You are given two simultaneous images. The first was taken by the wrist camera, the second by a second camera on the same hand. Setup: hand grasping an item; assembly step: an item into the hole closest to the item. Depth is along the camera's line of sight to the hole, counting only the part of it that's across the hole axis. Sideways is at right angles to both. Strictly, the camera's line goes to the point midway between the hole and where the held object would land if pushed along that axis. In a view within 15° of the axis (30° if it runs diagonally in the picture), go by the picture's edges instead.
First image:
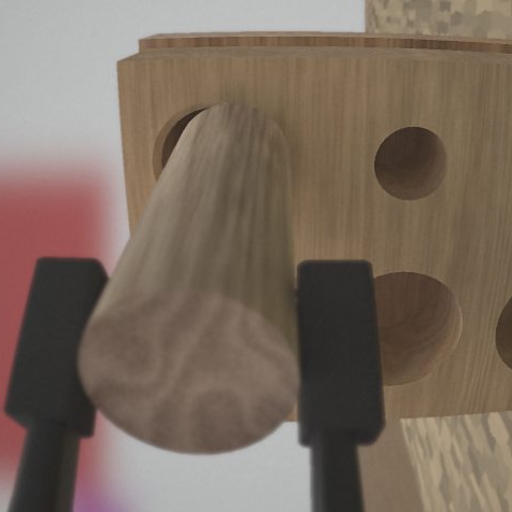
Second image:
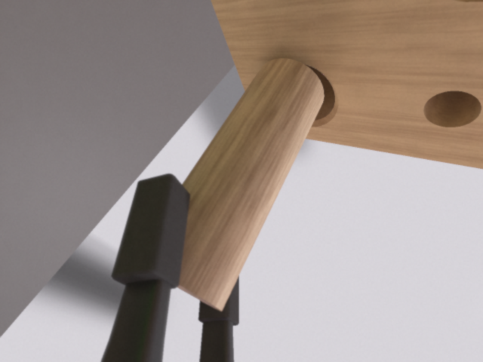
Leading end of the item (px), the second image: (288,91)
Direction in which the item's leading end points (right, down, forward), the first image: [0.00, -0.40, 0.92]

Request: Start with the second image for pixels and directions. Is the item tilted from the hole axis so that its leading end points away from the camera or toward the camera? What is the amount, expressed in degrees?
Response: 3 degrees away
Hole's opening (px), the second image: (298,97)
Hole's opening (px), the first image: (214,163)
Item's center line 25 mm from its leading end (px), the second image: (262,136)

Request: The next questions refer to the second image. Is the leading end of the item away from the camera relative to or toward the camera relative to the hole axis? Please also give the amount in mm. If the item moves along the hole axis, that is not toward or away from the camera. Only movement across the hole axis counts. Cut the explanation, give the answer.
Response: 2.6 mm toward

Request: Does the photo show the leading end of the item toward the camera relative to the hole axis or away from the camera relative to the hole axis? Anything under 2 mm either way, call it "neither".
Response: Toward

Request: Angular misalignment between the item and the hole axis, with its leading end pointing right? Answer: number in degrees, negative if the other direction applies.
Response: -3

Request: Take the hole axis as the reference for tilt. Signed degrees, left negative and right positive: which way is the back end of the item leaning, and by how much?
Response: +3°
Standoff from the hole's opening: 2.6 mm
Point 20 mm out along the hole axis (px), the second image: (276,132)
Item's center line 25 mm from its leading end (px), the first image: (224,199)
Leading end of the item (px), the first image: (233,157)
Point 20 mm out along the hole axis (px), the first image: (204,189)
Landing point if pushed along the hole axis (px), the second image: (291,86)
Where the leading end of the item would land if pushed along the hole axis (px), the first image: (233,155)

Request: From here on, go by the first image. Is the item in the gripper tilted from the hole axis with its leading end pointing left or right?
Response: Left

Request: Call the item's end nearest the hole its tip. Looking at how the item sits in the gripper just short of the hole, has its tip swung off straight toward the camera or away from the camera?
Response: Its tip has swung 4° toward the camera.

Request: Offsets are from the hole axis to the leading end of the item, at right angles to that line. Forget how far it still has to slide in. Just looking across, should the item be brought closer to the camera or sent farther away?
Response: farther away

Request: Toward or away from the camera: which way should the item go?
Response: Away from the camera

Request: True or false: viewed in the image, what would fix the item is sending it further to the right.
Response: False
